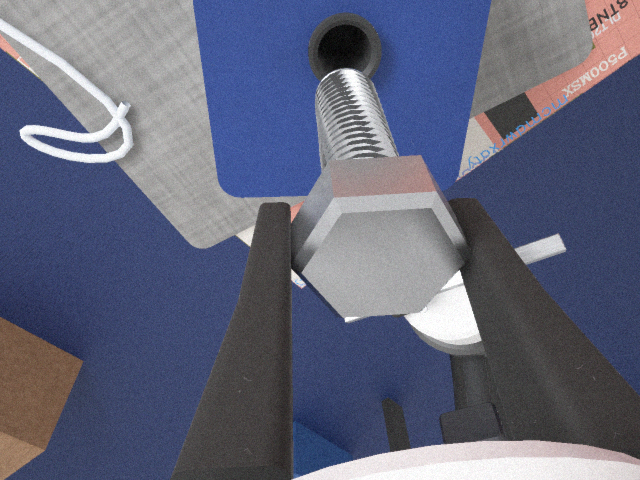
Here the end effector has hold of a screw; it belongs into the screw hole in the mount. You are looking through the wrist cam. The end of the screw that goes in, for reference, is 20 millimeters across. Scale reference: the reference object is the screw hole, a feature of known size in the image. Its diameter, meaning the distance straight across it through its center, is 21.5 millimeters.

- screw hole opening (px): [345, 54]
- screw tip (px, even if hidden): [344, 96]
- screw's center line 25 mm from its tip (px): [353, 133]
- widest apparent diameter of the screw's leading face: 57 px
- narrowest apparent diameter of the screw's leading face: 53 px
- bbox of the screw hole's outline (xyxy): [318, 25, 372, 81]
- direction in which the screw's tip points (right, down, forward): [-0.05, -0.62, 0.78]
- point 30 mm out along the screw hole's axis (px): [353, 79]
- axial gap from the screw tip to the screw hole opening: 45 mm
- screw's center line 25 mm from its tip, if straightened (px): [353, 129]
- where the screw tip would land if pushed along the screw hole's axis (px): [334, 56]
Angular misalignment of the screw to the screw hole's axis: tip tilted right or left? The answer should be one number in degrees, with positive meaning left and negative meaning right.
-1
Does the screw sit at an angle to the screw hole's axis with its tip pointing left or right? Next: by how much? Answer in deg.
1° right
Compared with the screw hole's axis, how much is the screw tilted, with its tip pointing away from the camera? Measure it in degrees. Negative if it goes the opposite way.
-3
